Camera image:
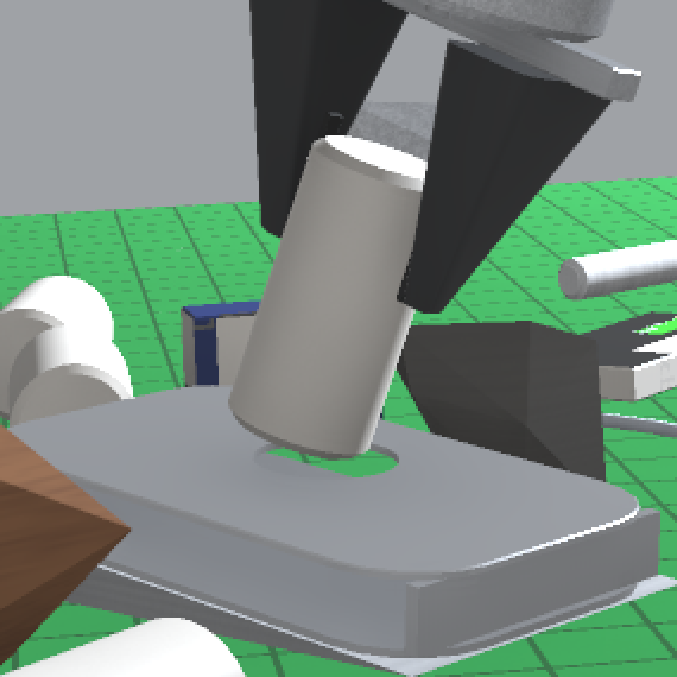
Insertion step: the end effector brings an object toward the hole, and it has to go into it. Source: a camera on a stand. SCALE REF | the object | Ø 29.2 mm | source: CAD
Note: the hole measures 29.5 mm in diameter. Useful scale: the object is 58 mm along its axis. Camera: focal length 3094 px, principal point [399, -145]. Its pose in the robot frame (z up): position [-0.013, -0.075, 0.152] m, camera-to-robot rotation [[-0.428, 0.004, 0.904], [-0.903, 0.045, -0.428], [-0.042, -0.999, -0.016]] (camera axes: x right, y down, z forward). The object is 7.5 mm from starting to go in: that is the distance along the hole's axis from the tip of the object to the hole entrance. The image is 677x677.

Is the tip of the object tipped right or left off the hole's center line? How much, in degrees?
Left, 16°

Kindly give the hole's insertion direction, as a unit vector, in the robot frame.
[0.09, 0.04, -0.99]

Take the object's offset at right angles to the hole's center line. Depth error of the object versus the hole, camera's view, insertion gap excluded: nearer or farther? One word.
nearer

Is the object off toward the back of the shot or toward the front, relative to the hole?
Toward the front

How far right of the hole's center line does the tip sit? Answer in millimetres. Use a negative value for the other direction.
-6

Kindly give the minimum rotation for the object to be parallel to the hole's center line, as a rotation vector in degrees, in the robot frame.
[-15, 7, -1]

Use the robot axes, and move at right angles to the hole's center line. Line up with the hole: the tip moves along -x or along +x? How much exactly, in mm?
+x, 6 mm

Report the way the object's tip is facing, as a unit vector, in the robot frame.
[0.21, 0.29, -0.93]
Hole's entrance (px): [325, 457]
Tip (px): [295, 433]
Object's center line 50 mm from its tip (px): [374, 194]
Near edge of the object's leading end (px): [294, 451]
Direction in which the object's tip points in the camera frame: [-0.31, 0.95, 0.08]
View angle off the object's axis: 75°
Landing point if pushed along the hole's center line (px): [294, 470]
